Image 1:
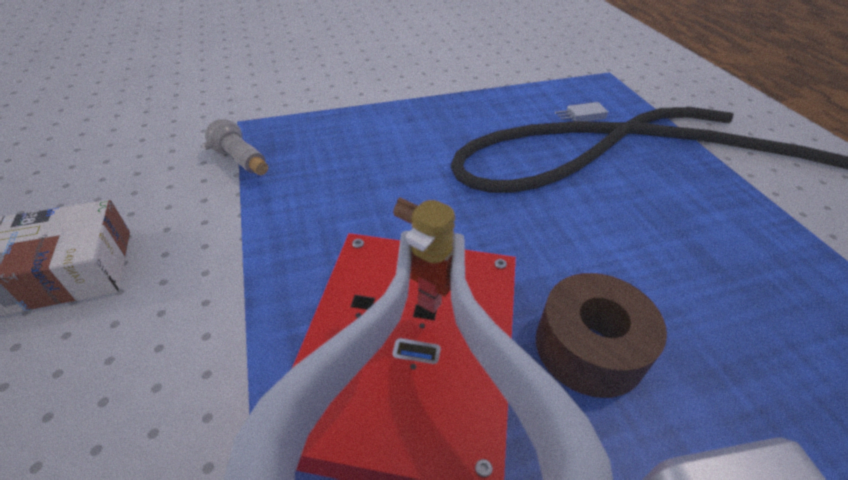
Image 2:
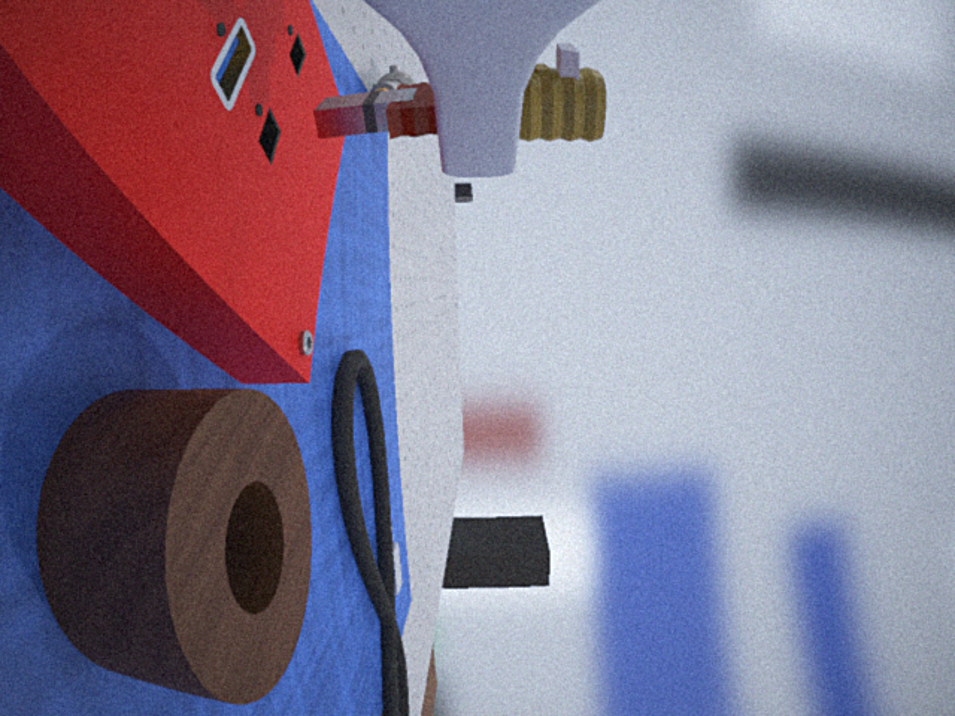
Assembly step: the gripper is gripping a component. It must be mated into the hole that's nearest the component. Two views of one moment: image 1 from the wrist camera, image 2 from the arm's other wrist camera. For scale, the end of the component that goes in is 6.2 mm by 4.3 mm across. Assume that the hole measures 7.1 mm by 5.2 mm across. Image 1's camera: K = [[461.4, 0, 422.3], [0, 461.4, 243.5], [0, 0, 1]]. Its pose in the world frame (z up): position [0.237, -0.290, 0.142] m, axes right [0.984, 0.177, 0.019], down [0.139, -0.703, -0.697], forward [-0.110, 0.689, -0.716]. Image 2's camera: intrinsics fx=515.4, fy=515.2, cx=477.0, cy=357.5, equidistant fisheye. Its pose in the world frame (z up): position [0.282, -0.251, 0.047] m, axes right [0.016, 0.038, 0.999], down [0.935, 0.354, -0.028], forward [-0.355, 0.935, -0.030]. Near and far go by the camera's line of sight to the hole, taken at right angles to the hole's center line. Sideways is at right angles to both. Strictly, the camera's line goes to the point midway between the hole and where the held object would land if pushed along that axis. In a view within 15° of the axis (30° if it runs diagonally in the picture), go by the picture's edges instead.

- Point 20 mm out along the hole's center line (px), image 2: (396, 120)
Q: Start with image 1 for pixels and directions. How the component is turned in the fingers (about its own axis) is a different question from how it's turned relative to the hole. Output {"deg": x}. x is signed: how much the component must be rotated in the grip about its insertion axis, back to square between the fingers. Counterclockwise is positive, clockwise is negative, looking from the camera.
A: {"deg": 31}
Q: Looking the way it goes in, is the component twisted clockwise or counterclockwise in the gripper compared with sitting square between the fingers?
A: It's twisted clockwise in the gripper.
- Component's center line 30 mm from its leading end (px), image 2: (534, 103)
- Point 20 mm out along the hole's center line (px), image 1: (426, 273)
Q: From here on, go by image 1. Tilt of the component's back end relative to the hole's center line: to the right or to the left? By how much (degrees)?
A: 0°
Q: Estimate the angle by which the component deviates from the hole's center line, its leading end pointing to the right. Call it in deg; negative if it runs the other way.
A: 0
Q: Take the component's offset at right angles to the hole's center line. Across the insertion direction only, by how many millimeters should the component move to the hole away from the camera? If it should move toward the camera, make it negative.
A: +4.0 mm
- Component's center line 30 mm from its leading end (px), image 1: (432, 237)
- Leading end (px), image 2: (321, 117)
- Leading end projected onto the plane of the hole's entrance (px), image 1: (428, 322)
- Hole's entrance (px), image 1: (425, 312)
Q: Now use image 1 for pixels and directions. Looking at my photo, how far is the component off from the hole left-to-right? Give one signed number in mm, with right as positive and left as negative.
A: +1.3 mm
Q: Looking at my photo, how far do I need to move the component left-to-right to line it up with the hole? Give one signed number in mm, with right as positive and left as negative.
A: -1.3 mm
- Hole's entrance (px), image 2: (270, 136)
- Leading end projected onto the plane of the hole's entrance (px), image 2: (259, 127)
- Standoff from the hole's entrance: 9.8 mm
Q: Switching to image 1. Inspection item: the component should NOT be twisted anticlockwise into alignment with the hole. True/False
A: False
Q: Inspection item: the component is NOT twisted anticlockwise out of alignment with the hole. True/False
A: True
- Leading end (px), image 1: (429, 304)
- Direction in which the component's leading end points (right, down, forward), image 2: [-1.00, 0.03, 0.03]
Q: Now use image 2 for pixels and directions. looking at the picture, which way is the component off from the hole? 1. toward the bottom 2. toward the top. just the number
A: 2
